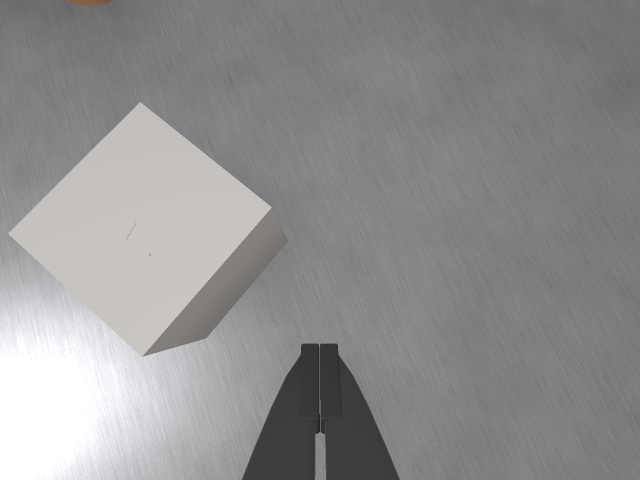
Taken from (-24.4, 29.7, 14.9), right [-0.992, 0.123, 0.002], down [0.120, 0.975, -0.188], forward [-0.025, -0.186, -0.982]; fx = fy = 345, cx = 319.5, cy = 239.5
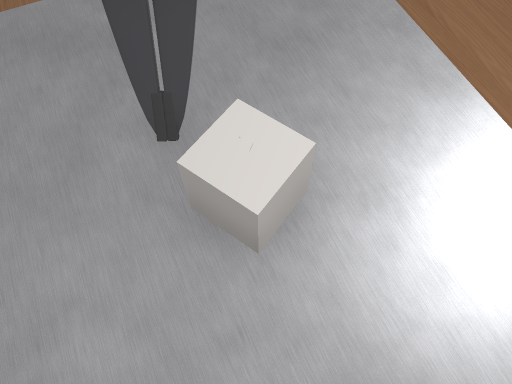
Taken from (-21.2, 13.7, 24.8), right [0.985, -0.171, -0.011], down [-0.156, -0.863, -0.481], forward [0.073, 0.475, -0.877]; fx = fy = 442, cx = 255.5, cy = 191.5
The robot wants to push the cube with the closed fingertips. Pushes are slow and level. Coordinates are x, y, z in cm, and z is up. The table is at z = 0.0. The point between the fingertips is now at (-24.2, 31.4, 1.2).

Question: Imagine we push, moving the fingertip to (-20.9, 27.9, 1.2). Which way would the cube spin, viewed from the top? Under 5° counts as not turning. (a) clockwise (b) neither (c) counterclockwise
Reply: b
